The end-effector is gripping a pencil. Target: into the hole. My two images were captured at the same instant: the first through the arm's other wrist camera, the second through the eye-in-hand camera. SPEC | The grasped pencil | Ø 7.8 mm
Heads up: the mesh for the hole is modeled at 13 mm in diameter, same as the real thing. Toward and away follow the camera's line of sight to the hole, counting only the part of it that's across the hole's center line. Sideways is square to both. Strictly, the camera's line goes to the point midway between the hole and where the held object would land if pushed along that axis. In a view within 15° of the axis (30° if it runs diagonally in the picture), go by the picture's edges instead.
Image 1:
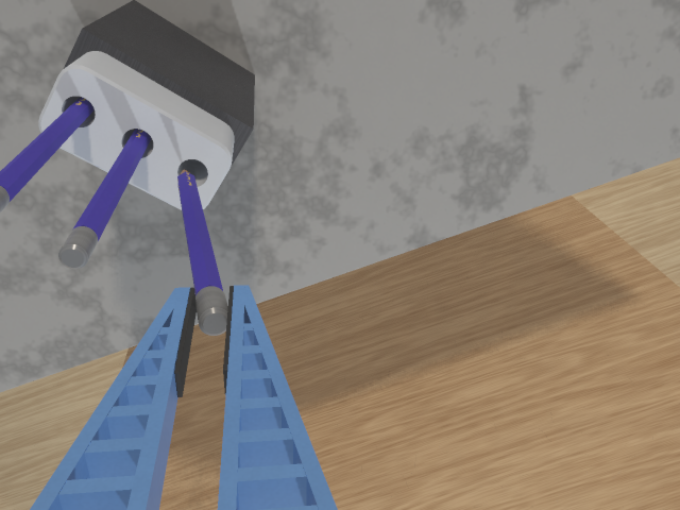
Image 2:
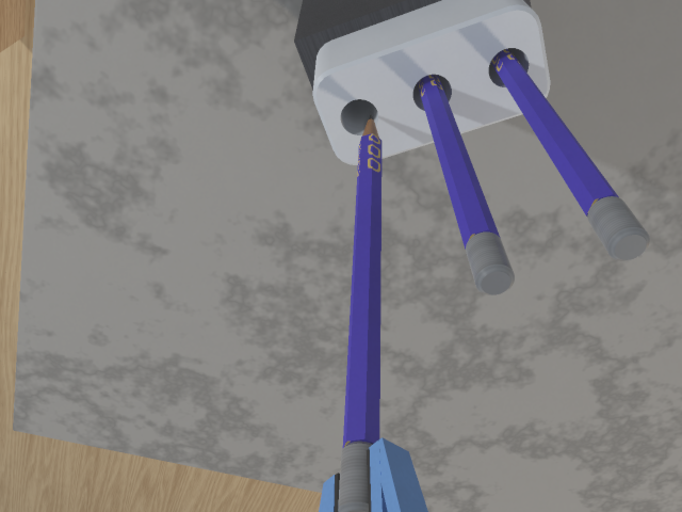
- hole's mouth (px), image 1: (192, 173)
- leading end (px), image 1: (183, 169)
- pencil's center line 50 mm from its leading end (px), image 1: (191, 207)
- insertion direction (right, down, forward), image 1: [-0.12, -0.46, 0.88]
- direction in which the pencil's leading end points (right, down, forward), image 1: [-0.28, -0.39, 0.88]
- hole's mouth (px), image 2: (359, 117)
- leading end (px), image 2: (371, 115)
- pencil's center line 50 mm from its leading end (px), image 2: (368, 211)
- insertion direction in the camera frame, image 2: [0.00, -0.58, 0.82]
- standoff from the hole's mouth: 1 mm
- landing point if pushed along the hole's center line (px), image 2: (371, 113)
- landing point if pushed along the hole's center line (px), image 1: (184, 168)
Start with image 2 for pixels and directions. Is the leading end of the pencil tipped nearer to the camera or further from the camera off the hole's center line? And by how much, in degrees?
nearer, 9 deg
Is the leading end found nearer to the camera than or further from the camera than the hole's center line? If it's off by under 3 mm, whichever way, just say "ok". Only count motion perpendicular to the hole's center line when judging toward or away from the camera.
ok
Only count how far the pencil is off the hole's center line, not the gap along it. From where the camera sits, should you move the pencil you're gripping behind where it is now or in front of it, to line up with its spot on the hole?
Behind
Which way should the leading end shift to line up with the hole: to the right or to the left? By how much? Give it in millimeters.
left, 4 mm
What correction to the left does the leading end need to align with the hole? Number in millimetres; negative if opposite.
4
